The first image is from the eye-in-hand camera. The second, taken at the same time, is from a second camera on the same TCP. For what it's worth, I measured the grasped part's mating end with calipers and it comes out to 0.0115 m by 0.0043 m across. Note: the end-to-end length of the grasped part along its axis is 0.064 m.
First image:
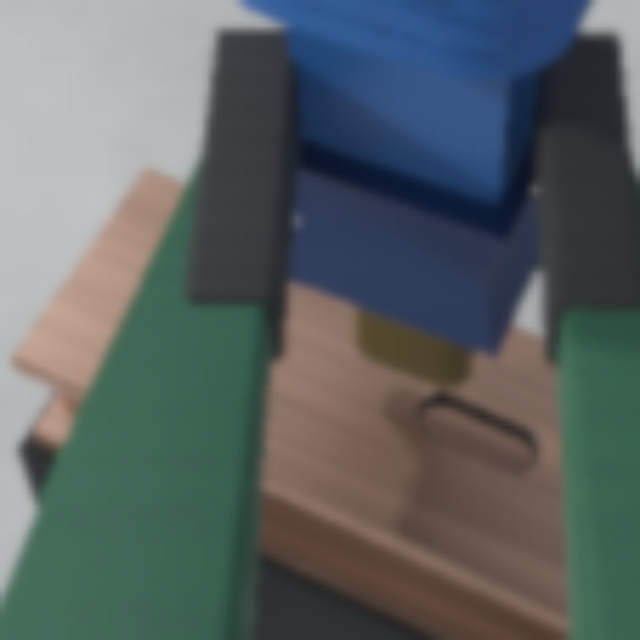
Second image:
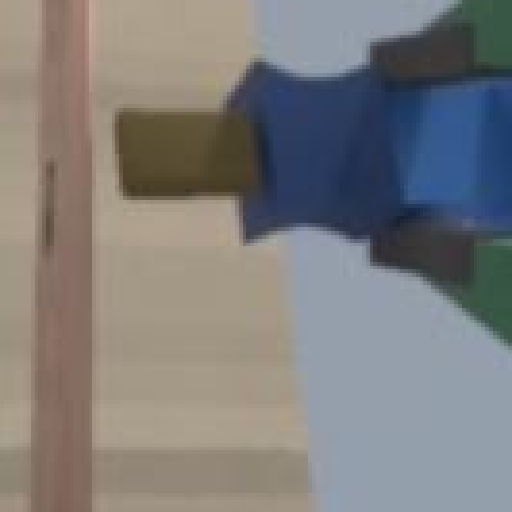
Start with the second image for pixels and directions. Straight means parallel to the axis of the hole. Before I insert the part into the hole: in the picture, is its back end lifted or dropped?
Lifted
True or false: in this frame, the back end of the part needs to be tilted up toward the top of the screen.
False
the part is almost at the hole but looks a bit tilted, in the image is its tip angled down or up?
its tip is angled down.
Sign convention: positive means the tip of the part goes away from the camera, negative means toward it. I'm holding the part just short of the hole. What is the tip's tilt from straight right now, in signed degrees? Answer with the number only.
-3
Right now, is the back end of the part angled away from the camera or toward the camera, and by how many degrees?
Away from the camera, 3 degrees
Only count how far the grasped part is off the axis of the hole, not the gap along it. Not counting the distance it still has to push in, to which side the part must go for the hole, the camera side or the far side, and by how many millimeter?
To the camera side, 4 mm.
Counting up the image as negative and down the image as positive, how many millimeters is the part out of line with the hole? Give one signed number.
-7 mm
